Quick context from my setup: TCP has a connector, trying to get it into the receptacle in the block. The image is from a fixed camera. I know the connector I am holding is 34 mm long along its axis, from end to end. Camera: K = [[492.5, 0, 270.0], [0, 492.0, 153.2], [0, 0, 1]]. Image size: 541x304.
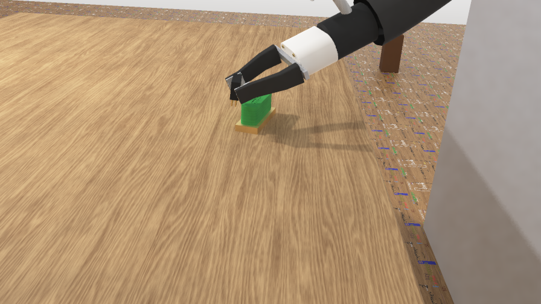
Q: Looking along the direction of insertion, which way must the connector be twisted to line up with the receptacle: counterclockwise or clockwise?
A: clockwise

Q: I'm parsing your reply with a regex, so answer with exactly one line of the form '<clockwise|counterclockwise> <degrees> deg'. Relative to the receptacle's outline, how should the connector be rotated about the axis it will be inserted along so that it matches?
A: clockwise 16 deg

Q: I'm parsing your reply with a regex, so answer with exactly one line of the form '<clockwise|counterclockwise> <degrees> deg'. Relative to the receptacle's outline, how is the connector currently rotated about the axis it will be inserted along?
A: counterclockwise 16 deg

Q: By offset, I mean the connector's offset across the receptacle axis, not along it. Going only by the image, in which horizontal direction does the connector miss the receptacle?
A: Leftward

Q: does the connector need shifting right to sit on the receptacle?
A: yes

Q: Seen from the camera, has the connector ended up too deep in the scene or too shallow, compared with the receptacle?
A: Too shallow

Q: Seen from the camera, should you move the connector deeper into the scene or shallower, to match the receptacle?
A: Deeper

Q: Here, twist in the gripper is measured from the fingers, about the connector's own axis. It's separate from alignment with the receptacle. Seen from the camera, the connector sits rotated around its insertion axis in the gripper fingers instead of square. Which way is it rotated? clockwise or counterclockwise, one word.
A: clockwise

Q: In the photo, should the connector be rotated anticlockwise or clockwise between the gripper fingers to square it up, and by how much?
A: It should be rotated 24° anticlockwise between the fingers.

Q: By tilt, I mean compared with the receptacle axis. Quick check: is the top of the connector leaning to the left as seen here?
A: No.
